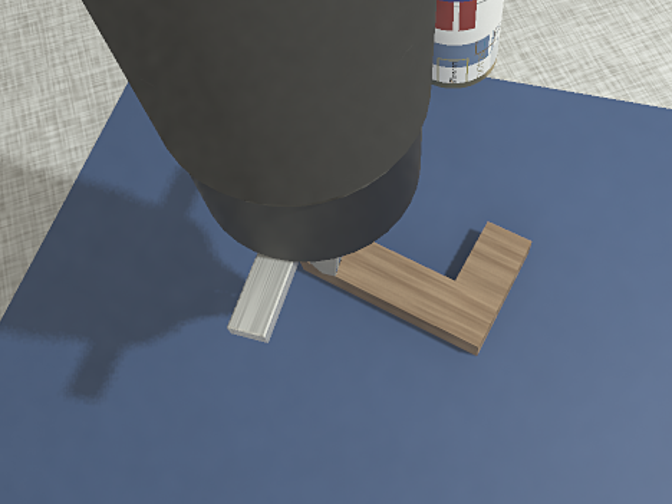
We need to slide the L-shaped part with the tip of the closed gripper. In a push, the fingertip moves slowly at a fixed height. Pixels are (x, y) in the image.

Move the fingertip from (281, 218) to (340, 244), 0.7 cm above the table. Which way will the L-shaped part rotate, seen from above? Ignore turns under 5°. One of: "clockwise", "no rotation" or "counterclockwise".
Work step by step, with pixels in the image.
In the image, it goes mostly right.
The center of mass is at (424, 280).
The push's line passes through the center of mass.
Pushing right, through the center of mass, slides it with almost no turn.
Answer: no rotation
